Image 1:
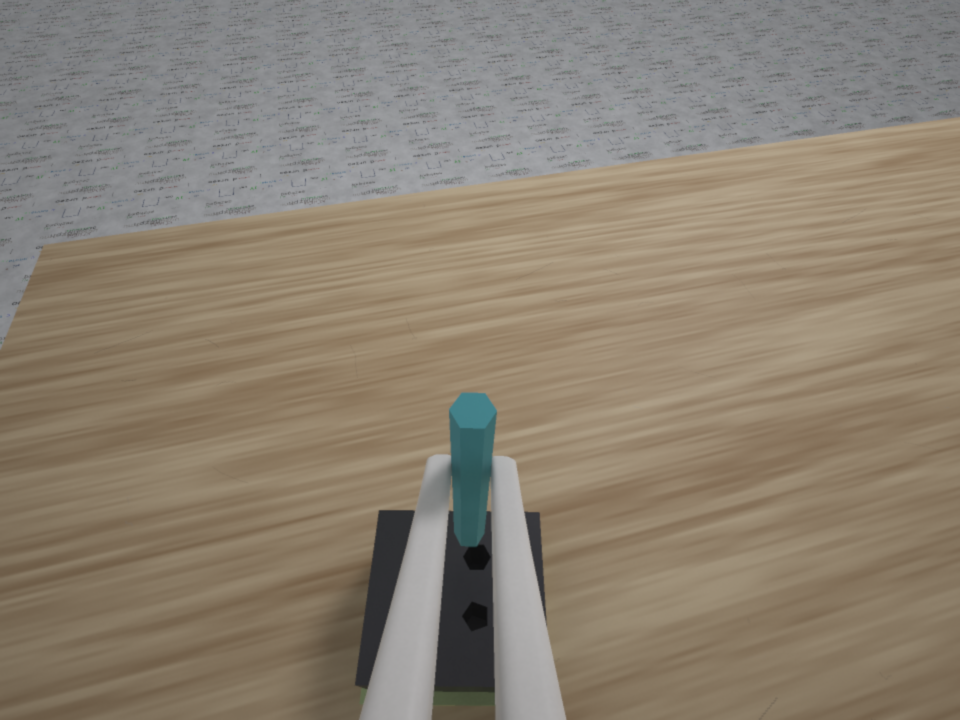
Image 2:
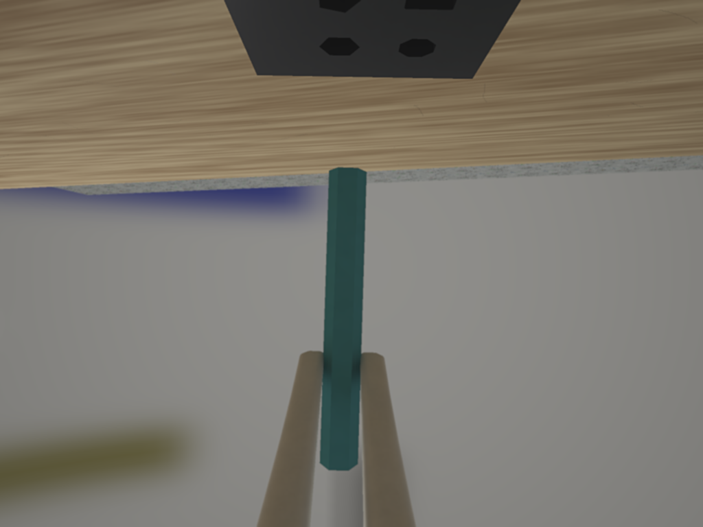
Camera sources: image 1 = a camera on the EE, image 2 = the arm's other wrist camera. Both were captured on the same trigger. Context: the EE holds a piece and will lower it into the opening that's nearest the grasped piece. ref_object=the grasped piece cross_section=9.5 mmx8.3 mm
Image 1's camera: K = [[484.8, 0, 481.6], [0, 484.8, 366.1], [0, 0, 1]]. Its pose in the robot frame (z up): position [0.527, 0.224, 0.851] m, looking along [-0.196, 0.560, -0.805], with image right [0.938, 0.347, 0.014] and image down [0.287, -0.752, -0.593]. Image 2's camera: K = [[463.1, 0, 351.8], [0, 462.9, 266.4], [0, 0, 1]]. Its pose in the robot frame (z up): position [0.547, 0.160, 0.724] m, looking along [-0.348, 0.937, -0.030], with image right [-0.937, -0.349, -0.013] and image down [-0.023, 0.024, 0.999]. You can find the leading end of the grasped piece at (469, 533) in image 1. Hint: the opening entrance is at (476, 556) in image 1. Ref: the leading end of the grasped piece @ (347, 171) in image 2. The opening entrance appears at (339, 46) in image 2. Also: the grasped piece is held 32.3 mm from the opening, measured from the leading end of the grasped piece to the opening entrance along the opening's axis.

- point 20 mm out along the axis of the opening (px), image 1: (477, 540)
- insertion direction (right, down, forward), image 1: [-0.01, 0.59, 0.80]
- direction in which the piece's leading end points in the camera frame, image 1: [-0.03, 0.61, 0.80]
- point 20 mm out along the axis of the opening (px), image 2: (338, 124)
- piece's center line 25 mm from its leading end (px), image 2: (344, 270)
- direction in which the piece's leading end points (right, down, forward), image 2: [0.03, -1.00, 0.01]
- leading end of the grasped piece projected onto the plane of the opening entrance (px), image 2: (349, 44)
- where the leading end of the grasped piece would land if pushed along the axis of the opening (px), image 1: (469, 560)
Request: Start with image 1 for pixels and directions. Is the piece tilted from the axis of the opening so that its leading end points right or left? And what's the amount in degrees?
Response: left, 1.0 degrees
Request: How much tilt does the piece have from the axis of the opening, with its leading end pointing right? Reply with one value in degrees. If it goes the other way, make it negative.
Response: -1.0
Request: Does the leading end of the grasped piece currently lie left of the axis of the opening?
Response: yes
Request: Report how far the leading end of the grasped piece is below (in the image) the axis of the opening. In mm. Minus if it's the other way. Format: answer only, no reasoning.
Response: 1.3
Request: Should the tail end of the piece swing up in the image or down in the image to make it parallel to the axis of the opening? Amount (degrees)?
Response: down, 0.9 degrees
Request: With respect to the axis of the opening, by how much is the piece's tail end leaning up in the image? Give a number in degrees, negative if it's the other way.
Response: 0.9
